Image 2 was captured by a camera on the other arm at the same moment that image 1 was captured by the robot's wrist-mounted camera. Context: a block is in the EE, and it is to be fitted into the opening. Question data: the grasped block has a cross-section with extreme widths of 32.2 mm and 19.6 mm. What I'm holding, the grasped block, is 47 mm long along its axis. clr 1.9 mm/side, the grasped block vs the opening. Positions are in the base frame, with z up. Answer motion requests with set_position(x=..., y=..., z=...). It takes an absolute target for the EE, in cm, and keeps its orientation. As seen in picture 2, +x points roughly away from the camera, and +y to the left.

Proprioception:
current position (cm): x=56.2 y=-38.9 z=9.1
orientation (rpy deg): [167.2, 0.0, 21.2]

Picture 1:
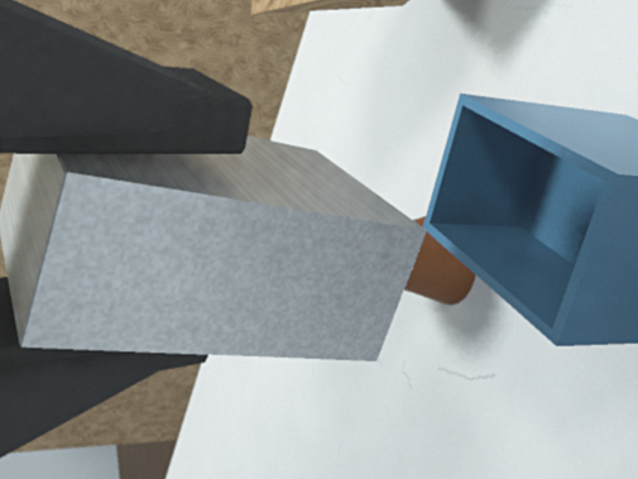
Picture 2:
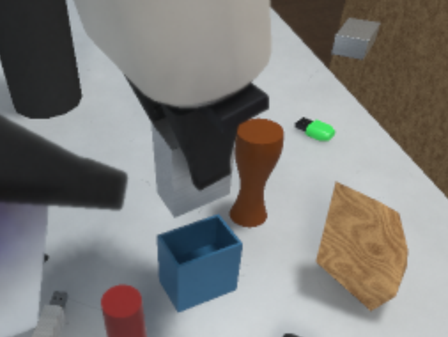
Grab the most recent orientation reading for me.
[167.2, 0.0, 21.2]
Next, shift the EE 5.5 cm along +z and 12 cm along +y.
set_position(x=56.2, y=-26.9, z=14.6)
